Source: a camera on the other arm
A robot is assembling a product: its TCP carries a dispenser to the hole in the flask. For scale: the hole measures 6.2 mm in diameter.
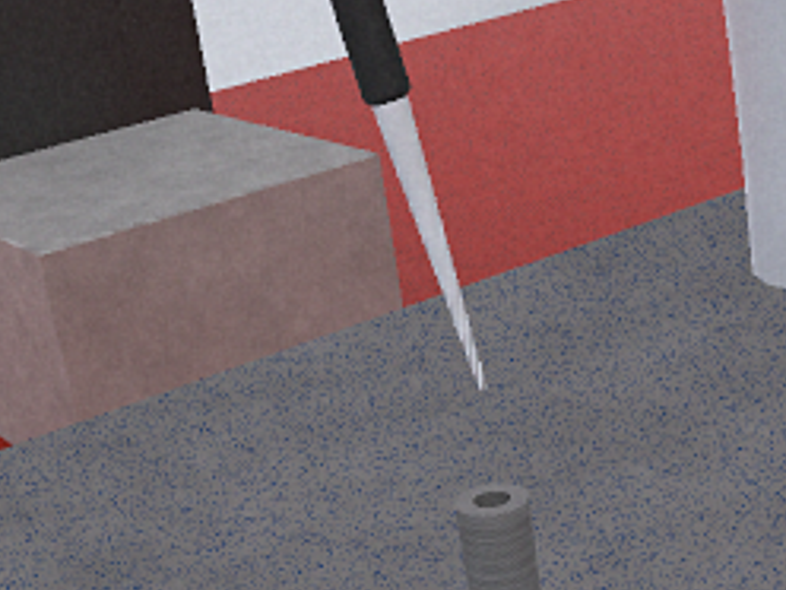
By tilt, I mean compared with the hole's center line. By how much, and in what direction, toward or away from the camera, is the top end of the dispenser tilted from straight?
5° away from the camera
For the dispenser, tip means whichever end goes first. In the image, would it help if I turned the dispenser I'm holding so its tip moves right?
No
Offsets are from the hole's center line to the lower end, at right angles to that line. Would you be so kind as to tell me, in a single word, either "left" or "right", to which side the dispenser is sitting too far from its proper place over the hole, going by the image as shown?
right
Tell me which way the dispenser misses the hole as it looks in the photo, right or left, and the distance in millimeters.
Right, 1.2 millimeters
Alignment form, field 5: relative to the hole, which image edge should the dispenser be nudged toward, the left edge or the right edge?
Left edge
